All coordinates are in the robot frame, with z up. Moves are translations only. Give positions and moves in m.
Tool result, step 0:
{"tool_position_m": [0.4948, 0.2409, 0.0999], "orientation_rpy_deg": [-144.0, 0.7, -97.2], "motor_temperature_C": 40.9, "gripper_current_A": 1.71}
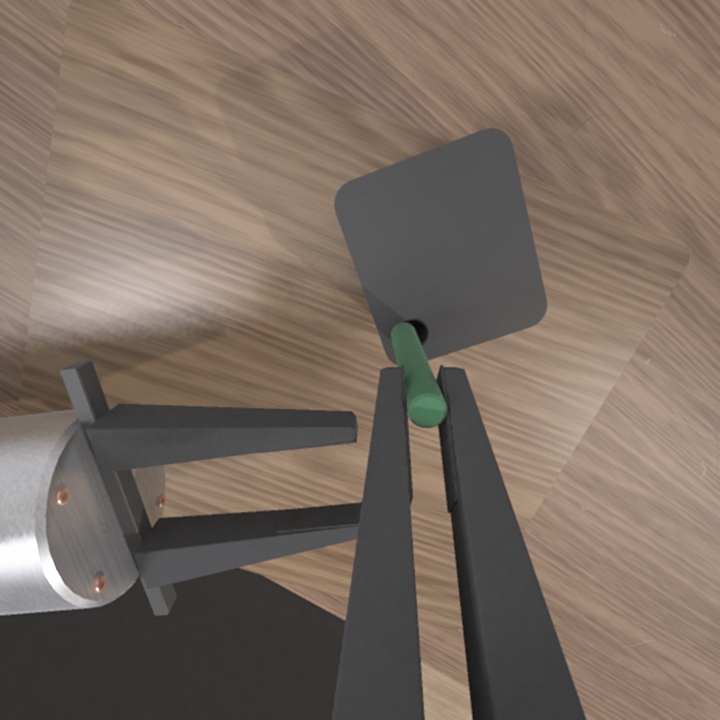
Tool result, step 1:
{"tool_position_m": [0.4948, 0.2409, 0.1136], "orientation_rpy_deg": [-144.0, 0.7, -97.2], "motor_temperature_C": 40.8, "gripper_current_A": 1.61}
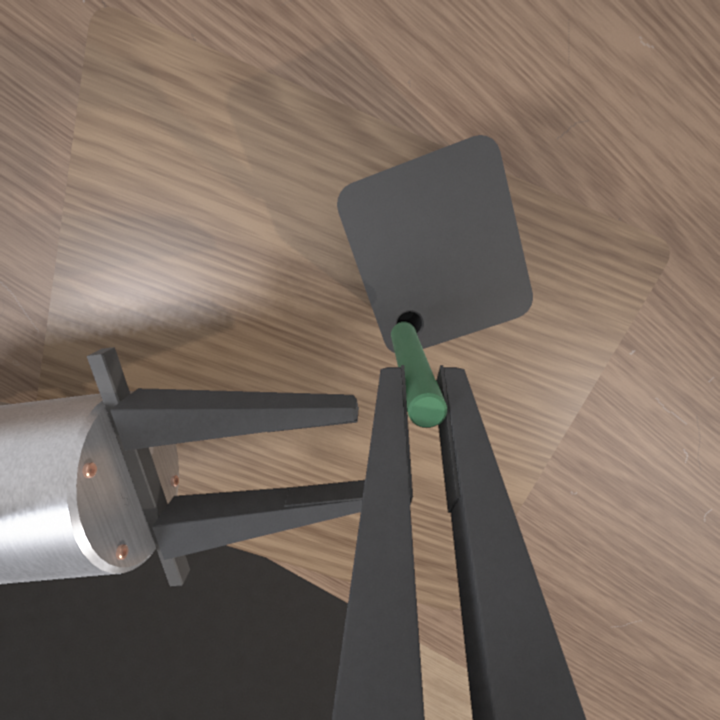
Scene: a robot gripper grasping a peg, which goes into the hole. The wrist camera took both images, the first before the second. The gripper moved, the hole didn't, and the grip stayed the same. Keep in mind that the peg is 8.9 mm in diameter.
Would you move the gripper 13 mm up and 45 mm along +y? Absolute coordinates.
[0.4948, 0.2859, 0.1266]

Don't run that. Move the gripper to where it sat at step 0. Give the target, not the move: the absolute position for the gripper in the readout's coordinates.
[0.4948, 0.2409, 0.0999]
